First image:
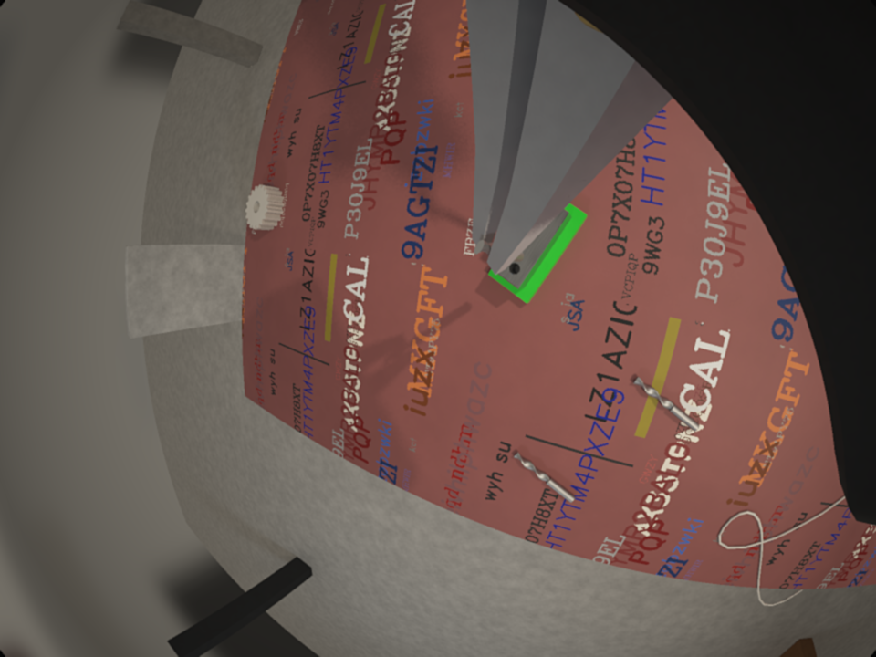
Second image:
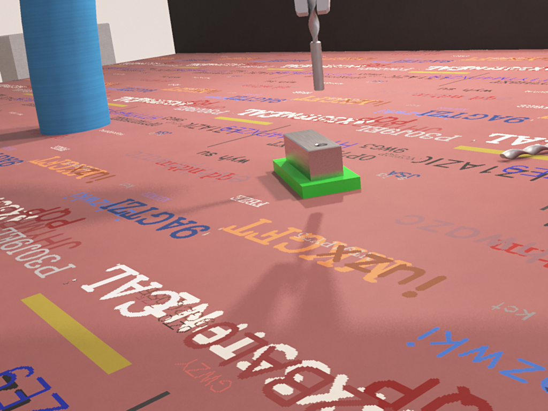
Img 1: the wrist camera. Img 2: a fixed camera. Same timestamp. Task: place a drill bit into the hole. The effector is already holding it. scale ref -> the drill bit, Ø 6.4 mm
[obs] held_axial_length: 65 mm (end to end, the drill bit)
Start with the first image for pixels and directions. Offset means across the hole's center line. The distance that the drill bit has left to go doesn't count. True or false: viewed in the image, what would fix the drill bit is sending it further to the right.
False

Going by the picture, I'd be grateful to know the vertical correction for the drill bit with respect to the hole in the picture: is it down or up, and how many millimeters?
Down, 6 mm

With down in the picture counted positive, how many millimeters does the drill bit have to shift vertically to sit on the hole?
6 mm
